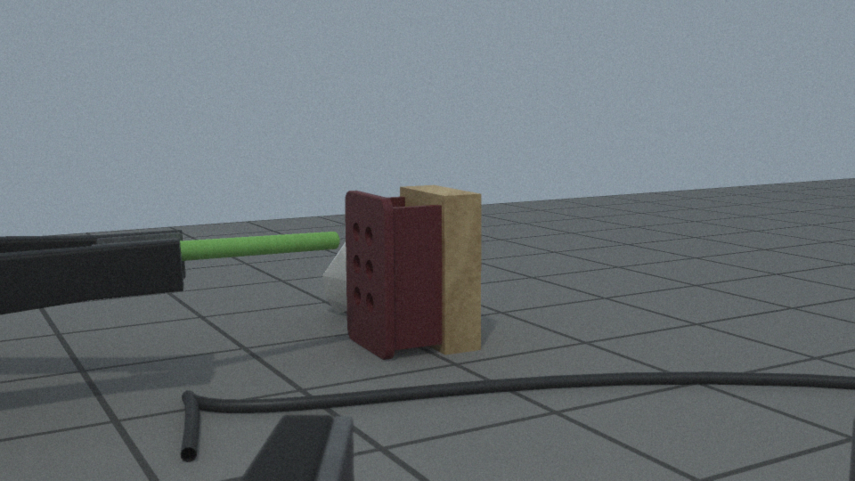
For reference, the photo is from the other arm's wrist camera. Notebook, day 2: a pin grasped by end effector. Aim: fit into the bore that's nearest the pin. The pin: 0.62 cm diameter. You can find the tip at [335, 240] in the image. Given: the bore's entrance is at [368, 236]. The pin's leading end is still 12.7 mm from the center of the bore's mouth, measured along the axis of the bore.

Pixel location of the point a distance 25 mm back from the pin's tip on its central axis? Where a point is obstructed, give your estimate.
[274, 244]

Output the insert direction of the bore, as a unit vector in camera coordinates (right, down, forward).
[0.90, -0.07, 0.43]

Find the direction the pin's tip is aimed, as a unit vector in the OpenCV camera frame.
[0.75, -0.06, 0.66]

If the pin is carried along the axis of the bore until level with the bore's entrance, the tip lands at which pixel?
[368, 237]

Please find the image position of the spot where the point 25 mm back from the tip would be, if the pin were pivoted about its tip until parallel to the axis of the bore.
[265, 245]

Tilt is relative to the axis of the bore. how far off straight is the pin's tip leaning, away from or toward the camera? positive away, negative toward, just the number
+16°

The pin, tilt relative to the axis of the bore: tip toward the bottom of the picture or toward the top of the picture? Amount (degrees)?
0°
